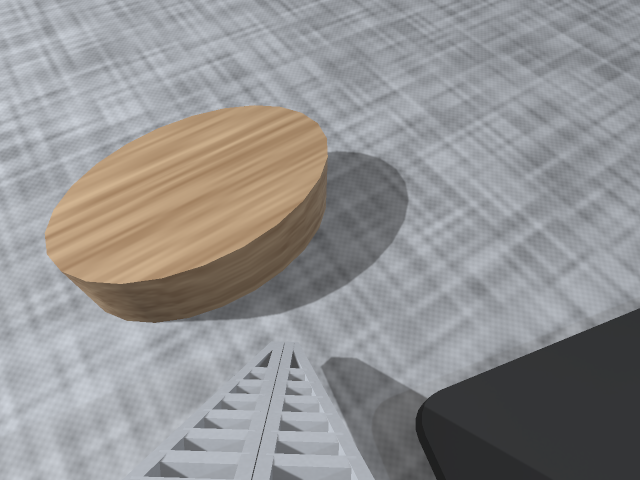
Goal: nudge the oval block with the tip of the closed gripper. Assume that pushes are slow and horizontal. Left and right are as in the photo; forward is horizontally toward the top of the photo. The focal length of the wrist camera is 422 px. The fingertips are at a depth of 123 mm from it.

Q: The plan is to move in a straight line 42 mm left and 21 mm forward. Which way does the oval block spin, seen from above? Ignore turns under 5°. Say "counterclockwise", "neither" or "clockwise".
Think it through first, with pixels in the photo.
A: The push goes from [284, 348] to [156, 283].
In the photo, it goes mostly left.
The center of mass is at [207, 208].
The push's line passes below the center of mass.
Pushing left, below the center of mass, turns it clockwise.
Answer: clockwise
